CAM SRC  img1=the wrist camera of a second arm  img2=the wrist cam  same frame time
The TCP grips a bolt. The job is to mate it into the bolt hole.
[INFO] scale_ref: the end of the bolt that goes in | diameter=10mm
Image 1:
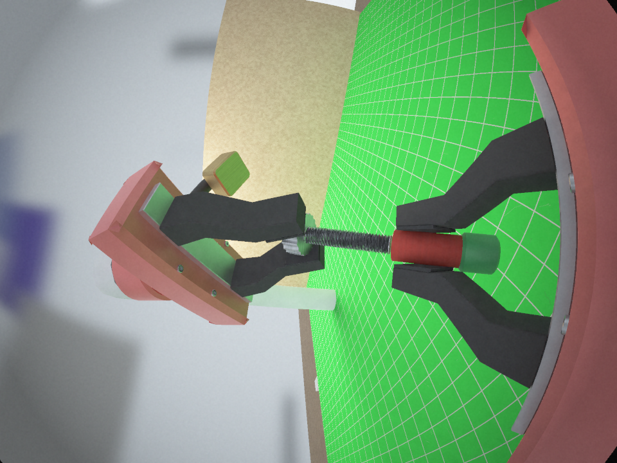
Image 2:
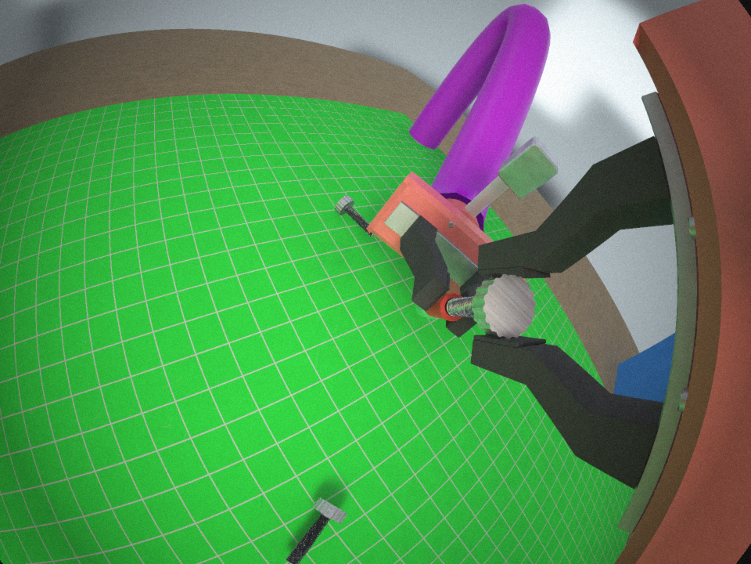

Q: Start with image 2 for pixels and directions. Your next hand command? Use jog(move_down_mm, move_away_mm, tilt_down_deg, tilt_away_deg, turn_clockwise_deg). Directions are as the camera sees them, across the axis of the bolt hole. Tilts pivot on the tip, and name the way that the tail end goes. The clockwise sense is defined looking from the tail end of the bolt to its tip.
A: jog(-0.1, 0.0, 2, 0, 0)
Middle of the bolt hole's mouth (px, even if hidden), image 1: (393, 245)
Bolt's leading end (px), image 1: (390, 244)
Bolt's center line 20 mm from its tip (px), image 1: (352, 240)
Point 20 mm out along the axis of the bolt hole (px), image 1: (355, 241)
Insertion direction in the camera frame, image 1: [0.87, 0.08, -0.49]
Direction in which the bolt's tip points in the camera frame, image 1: [0.88, 0.10, -0.46]
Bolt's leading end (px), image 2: (454, 307)
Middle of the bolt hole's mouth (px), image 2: (453, 307)
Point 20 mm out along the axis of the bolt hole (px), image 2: (468, 308)
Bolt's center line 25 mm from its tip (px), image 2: (474, 307)
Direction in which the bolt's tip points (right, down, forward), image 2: [-0.10, 0.09, 0.99]
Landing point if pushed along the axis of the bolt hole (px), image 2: (453, 307)
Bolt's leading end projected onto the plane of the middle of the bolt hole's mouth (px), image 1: (393, 245)

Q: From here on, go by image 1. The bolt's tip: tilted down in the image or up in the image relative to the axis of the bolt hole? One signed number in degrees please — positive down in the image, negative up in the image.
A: 1

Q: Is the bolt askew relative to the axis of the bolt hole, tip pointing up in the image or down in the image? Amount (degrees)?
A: 1 degree down
